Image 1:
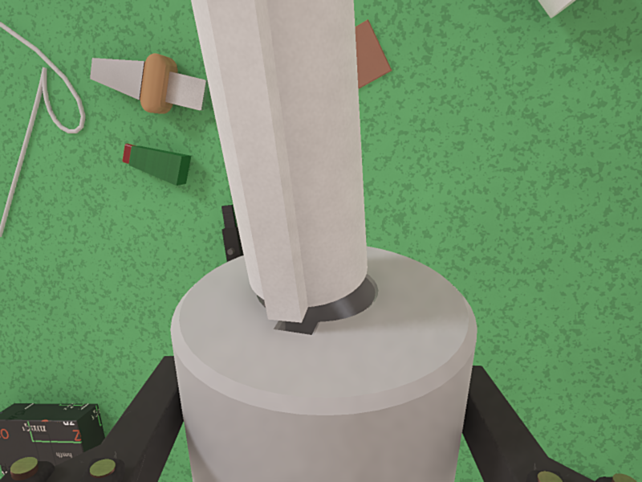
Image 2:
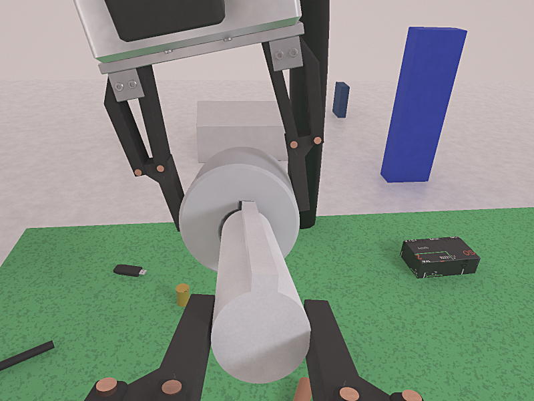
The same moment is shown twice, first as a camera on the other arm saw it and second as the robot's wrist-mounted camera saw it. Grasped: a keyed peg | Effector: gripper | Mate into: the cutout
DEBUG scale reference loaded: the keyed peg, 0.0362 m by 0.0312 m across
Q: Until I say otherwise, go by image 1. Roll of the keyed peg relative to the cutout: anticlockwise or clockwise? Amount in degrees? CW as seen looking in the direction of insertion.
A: 0°
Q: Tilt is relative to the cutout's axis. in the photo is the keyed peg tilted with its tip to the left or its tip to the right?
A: right
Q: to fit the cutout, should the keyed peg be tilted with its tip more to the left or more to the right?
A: left
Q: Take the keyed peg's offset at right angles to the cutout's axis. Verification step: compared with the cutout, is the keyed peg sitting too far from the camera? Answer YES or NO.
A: NO
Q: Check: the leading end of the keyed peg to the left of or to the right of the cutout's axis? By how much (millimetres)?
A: Left, 2.4 mm
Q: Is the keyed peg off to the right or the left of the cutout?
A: It's off to the left.
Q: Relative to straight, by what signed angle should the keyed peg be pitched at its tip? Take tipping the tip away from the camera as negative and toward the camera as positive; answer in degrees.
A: +7°
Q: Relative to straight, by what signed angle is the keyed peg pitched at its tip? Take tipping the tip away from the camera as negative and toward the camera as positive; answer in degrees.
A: -7°
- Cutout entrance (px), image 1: (317, 288)
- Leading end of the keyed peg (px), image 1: (308, 269)
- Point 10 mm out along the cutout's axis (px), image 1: (317, 254)
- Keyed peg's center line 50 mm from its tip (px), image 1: (283, 74)
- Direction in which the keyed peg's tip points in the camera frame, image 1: [0.09, 0.85, 0.51]
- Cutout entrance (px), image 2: (243, 232)
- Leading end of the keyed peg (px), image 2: (246, 234)
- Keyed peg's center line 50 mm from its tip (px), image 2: (250, 259)
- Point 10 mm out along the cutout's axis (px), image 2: (243, 238)
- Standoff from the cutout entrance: 6.1 mm
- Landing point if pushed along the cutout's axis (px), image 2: (247, 230)
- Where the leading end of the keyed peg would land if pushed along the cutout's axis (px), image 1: (308, 290)
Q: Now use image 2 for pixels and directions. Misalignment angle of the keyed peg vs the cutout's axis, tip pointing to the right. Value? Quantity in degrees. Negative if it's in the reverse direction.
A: -3
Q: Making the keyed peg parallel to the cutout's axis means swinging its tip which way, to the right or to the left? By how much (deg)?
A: Right, 3°
